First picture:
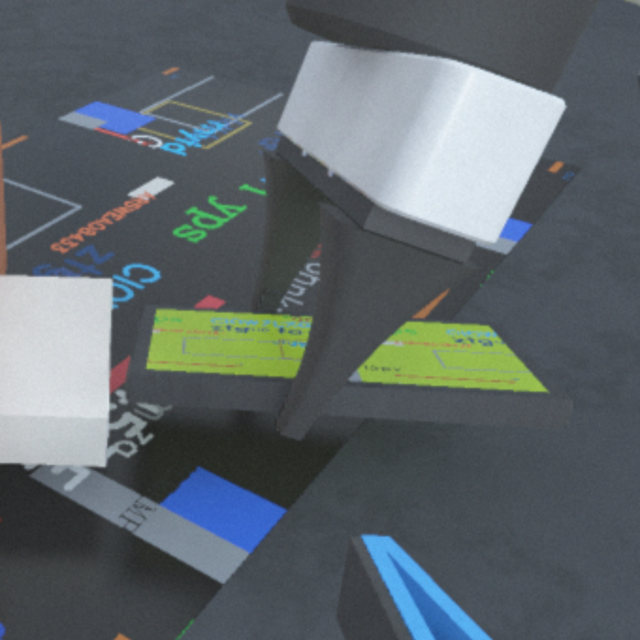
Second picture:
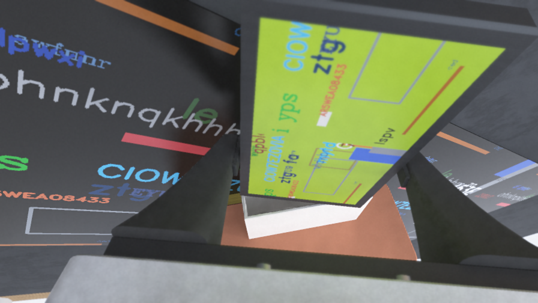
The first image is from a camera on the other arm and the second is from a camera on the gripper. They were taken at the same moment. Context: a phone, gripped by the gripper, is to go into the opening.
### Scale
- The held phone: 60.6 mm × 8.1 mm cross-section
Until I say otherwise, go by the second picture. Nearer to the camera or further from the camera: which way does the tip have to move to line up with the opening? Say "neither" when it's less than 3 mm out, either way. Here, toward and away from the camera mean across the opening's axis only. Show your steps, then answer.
The second picture: tip at (300, 194), opening at (306, 193)
The first picture: tip at (133, 348), opening at (109, 364)
Let g be the gap along the axis, d the offset away from the second picture's camera, and s the offset to the right in the second picture
s ≈ -2.9 mm
In the second picture it looks -1.4 mm out along the axis: 0.39 g + 0.92 d + 0.02 s = -1.4
In the first picture it looks 6.7 mm out along the axis: 1.0 g = 6.7
Solving: g = 6.7 mm, d = -4.3 mm
Answer: further

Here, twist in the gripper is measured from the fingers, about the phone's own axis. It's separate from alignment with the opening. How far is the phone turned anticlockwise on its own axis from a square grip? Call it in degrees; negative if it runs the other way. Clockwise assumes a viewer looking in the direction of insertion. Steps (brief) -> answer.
Across its tip, its midline runs from (242, 188) to (357, 201)
Square in the fingers, that would run from (242, 188) to (357, 200)
So it's rolled about 0°
Answer: 0

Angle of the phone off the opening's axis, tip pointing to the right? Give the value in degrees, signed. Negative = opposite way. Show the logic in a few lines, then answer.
Tip at (300, 194)
50 mm back along its center line: (323, 145)
If it were straight, that would be at (311, 143)
The difference has a component of 12.5 px to the right
At about 2.76 px/mm, that's 12.5 / 2.76 = 4.5 mm
Its tail end leans asin(4.5 / 50) = 5° that way, so its tip points to the left
Answer: -5

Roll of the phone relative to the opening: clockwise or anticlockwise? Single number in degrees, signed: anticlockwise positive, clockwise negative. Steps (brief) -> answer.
Across its tip, its midline runs from (242, 188) to (357, 201)
Matched to the opening, that would run from (243, 203) to (354, 187)
So it's rolled about 15° clockwise
Answer: -15
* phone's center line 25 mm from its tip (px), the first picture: (222, 353)
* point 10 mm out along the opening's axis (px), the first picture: (145, 365)
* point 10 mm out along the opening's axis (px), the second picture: (308, 186)
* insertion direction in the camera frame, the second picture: [0.01, 0.50, 0.86]
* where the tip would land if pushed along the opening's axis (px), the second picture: (299, 199)
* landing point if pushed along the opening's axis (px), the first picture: (110, 348)
